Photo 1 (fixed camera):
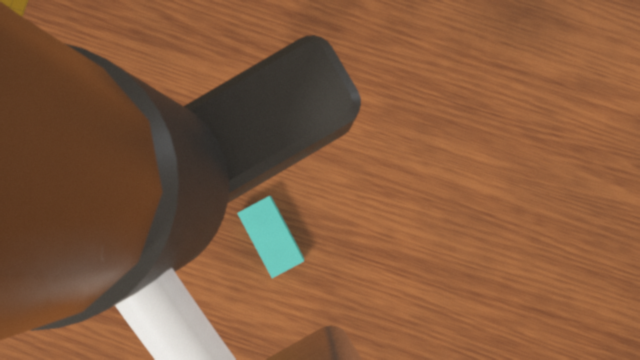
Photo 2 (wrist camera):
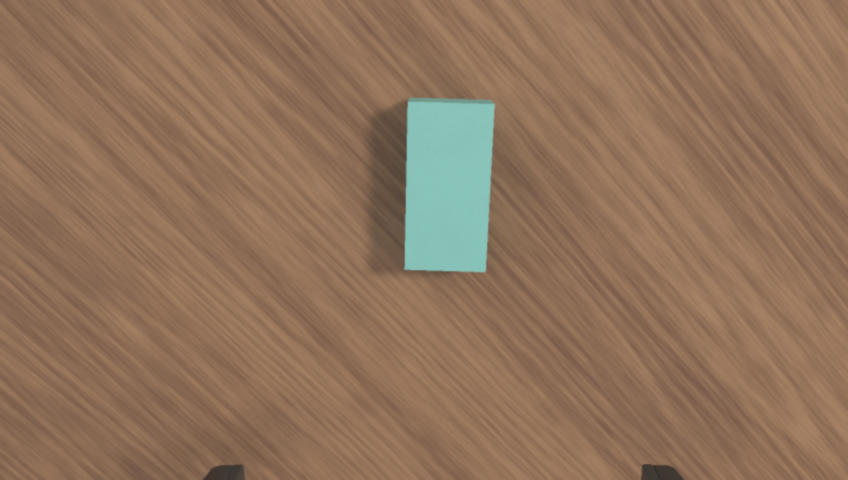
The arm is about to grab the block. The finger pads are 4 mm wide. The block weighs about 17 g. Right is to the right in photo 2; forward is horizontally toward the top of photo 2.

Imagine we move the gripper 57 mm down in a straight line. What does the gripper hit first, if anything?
Nothing
